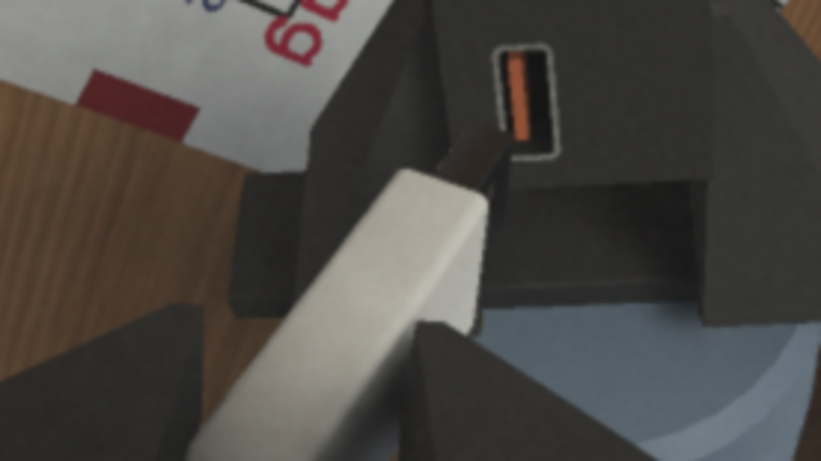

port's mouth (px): (527, 103)
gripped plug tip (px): (488, 173)
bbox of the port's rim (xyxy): [497, 48, 555, 157]
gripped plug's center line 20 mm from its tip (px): (401, 302)
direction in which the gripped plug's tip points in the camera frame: [0.52, -0.62, 0.59]
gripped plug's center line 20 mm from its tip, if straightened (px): (479, 294)
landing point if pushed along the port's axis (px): (492, 110)
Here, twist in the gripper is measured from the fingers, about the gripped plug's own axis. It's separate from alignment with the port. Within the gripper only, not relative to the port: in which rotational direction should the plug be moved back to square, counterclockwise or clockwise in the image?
Clockwise
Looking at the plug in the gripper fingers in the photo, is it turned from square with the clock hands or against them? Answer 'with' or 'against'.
against
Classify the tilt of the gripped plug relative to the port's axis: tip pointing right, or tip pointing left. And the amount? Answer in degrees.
20° right
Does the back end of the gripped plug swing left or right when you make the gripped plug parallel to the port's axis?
right
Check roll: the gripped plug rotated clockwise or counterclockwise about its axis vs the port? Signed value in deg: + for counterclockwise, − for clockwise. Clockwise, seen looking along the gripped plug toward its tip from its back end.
-12
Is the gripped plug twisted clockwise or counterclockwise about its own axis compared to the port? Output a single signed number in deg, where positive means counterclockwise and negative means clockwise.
-12
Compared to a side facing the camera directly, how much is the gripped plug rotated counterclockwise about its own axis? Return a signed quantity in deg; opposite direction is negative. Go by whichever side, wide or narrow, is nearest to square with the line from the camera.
21
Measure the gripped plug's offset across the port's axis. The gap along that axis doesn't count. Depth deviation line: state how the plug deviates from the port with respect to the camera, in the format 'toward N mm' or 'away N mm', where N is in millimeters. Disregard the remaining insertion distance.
away 0.9 mm
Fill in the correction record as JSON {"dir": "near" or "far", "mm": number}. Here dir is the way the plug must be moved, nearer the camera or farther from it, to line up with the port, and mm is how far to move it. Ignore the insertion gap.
{"dir": "near", "mm": 0.9}
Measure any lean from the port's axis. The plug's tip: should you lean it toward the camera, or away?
away
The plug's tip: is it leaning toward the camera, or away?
toward
